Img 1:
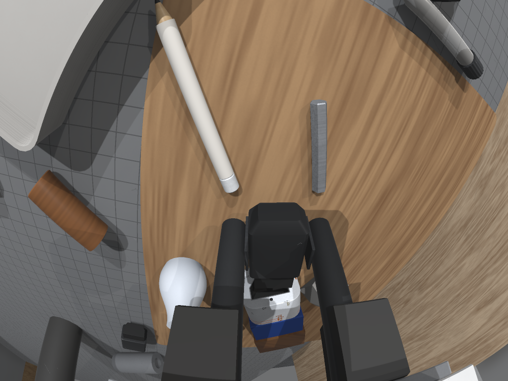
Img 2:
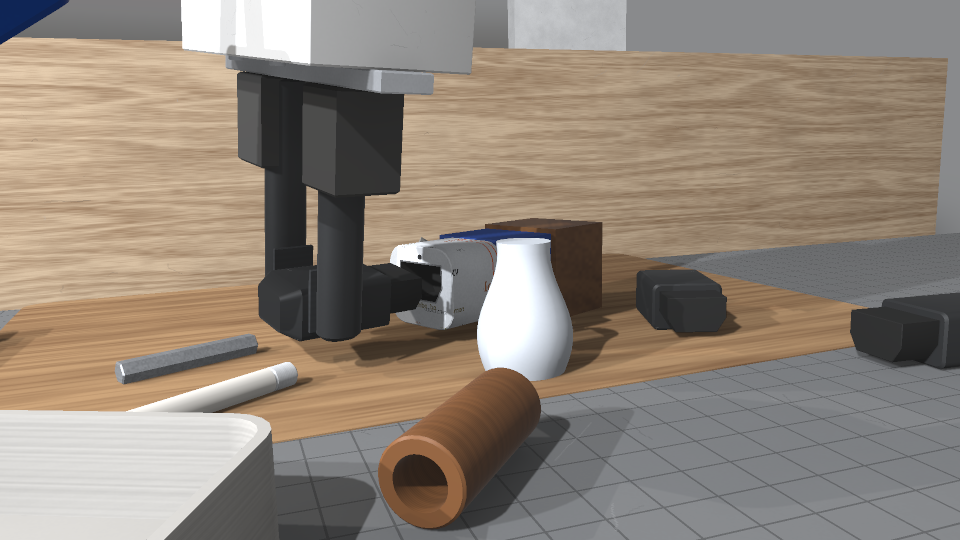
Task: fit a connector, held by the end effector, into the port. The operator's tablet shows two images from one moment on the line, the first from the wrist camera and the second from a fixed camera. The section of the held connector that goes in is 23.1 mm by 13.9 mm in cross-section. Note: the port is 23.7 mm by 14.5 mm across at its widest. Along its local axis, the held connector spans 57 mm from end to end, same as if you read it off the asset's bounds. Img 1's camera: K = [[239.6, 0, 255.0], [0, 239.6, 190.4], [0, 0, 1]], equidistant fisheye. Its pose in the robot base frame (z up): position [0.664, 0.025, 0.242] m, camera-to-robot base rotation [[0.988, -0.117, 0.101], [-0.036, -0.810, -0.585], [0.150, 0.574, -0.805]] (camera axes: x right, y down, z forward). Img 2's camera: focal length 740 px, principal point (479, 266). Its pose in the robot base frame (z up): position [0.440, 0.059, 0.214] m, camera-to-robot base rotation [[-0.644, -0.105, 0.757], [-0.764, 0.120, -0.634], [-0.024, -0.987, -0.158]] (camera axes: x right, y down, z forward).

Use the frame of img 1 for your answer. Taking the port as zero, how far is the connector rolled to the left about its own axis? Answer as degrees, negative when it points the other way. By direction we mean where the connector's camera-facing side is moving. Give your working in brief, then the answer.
Across its tip, its midline runs from (254, 279) to (290, 278)
Matched to the port, that would run from (254, 281) to (290, 276)
So it's rolled about 9° to the left
Answer: 9
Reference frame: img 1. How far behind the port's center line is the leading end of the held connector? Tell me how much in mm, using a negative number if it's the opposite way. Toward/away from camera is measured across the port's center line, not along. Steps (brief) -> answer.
Img 1: tip at (272, 279), port at (268, 286)
Img 2: tip at (405, 286), port at (420, 281)
Let g be the gap along the axis, d the offset away from img 1's camera, and s the offset to the right in img 1
s ≈ 3.5 mm
In img 1 it looks 4.0 mm out along the axis: 0.51 g + 0.86 d - 0.02 s = 4.0
In img 2 it looks 6.3 mm out along the axis: 0.76 g + 0.18 d + 0.63 s = 6.3
Solving: g = 5.0 mm, d = 1.8 mm
Answer: 1.8
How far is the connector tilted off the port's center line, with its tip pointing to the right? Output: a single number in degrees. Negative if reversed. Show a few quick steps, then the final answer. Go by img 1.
Tip at (272, 279)
50 mm back along its center line: (277, 222)
If it were straight, that would be at (263, 224)
The difference has a component of 14.6 px to the right
At about 2.07 px/mm, that's 14.6 / 2.07 = 7.1 mm
Its tail end leans asin(7.1 / 50) = 8° that way, so its tip points to the left
Answer: -8
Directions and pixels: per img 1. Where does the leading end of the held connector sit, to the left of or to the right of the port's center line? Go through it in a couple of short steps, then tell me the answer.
Tip at (272, 279), port at (268, 286)
Gap along the axis ≈ 4.9 mm
Pushed straight in, it lands at (273, 283)
Its miss has a component of 5.5 px to the right
Scale that way ≈ 1.55 px/mm
Offset = 5.5 / 1.55 = 3.5 mm
Answer: Right
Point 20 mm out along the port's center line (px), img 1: (264, 269)
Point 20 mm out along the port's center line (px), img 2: (381, 289)
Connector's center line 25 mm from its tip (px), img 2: (349, 295)
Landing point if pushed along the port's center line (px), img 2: (415, 284)
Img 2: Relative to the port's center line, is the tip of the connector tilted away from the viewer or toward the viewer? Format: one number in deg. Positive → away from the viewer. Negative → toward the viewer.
-8
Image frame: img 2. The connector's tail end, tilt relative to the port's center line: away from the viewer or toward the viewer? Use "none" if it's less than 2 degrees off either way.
Away
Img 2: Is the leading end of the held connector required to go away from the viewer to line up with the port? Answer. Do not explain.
No
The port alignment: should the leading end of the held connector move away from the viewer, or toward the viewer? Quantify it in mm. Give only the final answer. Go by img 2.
3.9 mm toward
